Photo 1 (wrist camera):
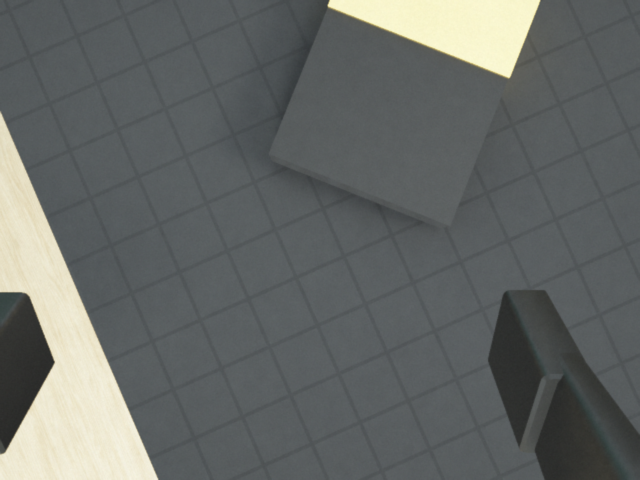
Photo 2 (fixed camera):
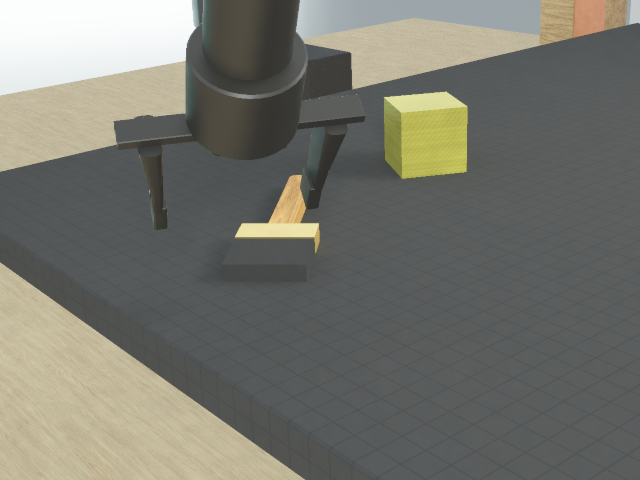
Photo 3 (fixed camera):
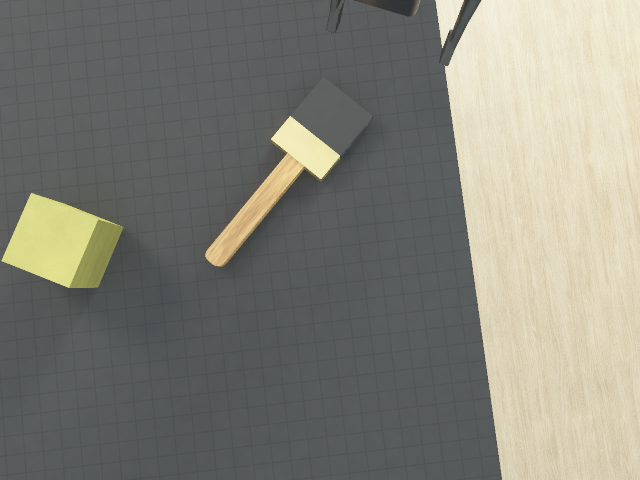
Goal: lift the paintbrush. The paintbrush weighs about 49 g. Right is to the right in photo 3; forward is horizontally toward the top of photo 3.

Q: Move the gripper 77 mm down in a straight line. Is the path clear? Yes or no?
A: No
